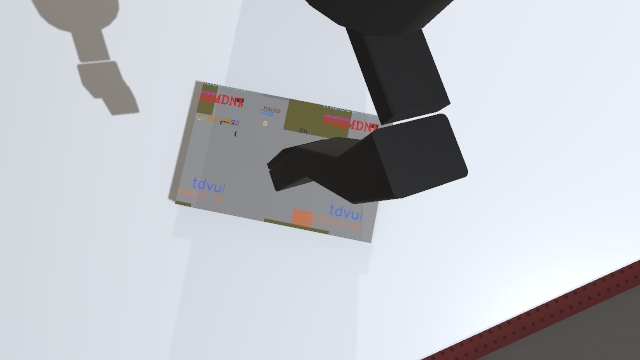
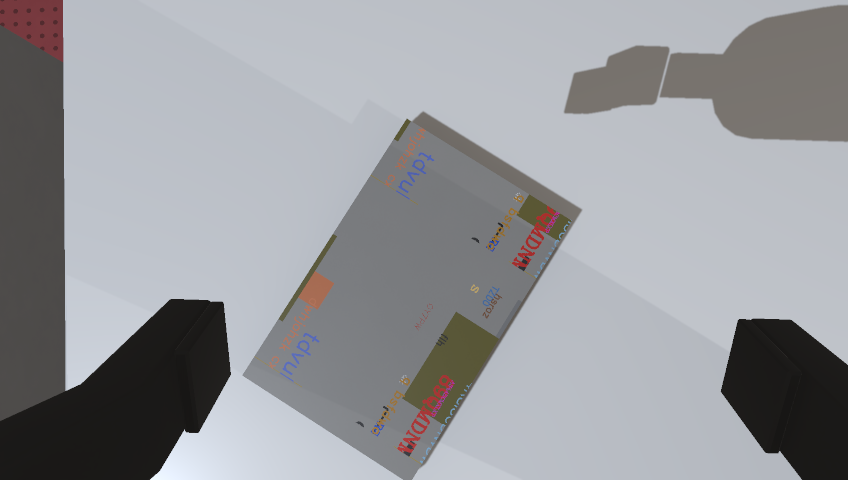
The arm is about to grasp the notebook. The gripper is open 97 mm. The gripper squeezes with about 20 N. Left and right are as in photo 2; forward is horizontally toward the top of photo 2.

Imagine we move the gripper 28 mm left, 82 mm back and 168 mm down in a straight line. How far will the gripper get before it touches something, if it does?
All the way
